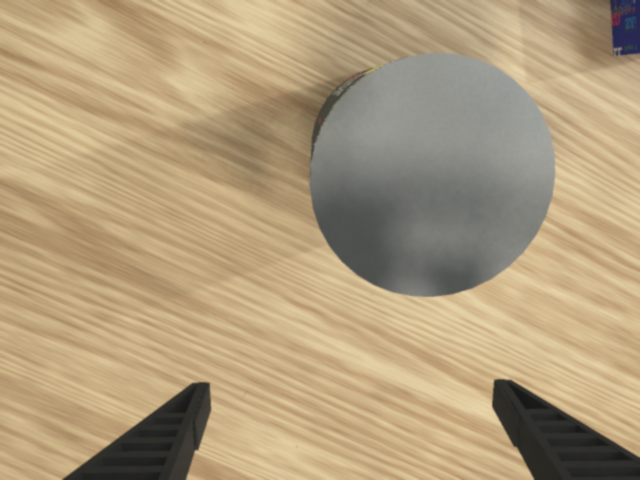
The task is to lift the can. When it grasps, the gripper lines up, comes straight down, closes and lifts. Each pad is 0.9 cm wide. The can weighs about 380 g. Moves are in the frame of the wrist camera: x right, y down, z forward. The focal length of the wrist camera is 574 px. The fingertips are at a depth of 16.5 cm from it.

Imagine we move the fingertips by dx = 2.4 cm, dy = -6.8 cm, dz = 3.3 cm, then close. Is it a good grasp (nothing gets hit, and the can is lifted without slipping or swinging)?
Yes.
